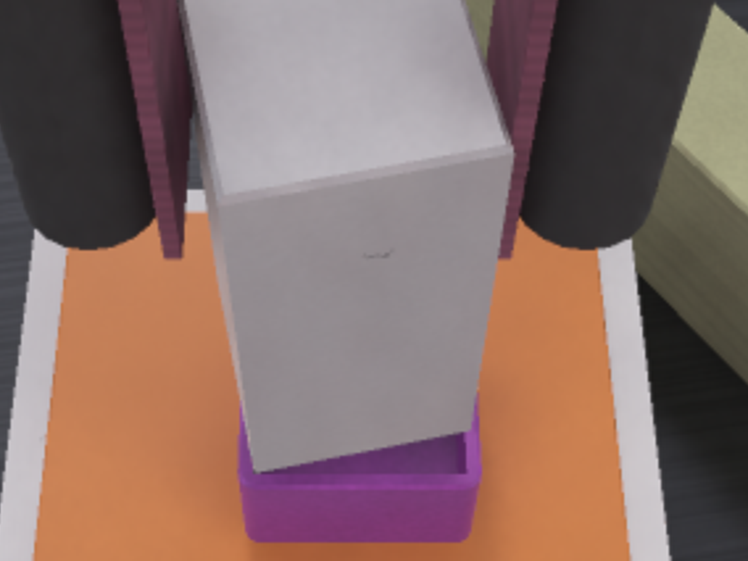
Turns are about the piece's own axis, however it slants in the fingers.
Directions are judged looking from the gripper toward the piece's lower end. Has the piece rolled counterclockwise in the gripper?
Yes
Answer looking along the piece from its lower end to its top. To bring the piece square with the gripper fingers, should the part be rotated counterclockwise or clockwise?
Counterclockwise
